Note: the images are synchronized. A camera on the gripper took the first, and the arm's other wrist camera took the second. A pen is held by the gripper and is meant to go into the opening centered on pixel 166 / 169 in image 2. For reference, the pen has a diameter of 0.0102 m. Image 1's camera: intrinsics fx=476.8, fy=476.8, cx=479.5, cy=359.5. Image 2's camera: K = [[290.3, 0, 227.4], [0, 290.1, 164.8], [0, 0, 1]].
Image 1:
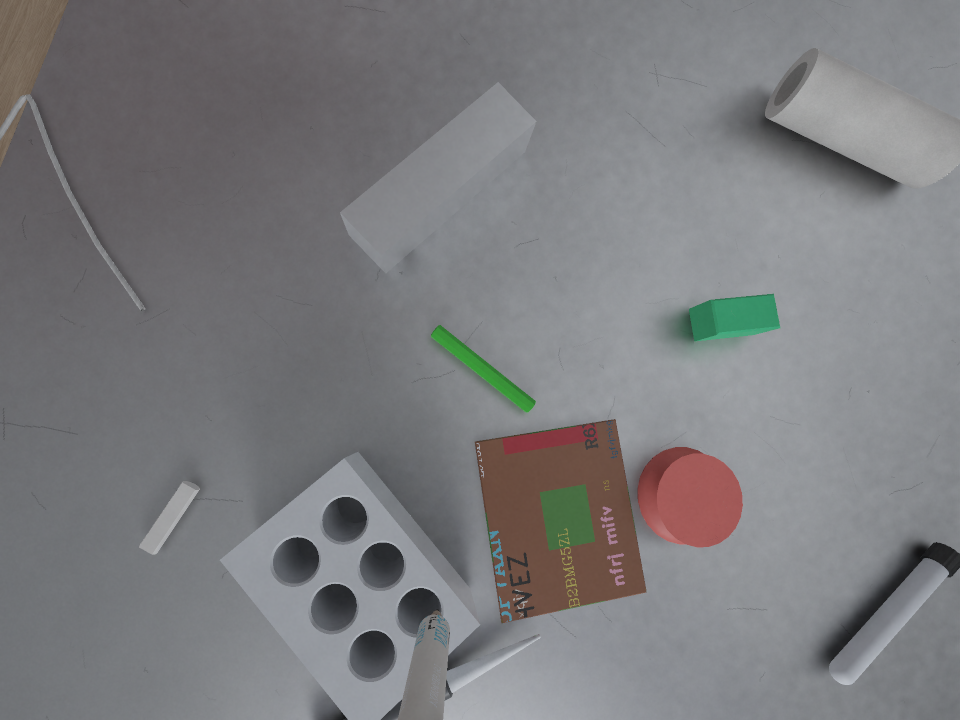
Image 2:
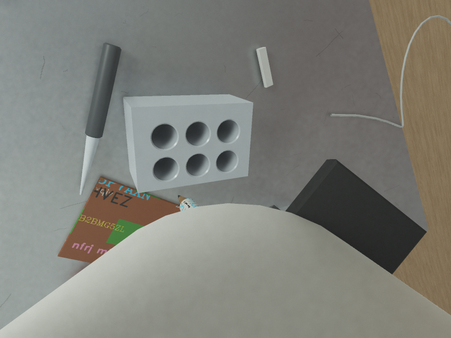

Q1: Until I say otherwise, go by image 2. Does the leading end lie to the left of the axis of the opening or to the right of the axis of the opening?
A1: right

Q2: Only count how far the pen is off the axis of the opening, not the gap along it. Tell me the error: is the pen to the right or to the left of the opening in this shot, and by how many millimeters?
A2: To the right, 1.9 millimeters

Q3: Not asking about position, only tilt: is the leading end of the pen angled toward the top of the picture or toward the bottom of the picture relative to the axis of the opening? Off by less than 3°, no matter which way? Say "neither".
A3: down

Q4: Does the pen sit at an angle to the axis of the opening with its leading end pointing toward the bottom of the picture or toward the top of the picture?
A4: down

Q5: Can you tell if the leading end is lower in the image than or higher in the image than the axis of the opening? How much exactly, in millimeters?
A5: 10.4 mm lower

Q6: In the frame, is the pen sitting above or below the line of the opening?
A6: Below

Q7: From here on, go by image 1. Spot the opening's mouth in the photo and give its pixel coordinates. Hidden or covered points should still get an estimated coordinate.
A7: (419, 611)

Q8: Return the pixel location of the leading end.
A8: (437, 610)

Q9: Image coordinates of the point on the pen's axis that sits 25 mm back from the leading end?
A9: (432, 643)

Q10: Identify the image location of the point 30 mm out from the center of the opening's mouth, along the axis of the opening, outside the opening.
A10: (418, 647)

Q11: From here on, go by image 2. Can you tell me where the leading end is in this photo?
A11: (178, 195)

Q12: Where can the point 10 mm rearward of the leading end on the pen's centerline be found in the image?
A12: (183, 201)

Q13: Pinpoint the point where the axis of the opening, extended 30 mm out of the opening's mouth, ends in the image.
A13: (178, 187)

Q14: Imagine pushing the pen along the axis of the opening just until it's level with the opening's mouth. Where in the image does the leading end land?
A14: (170, 182)

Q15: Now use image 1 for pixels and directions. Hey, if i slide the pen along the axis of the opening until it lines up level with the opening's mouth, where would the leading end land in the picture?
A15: (435, 589)

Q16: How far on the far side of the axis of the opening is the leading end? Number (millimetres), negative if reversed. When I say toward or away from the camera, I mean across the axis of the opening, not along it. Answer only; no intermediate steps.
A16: -8.2

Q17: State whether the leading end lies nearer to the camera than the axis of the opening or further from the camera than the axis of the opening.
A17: nearer
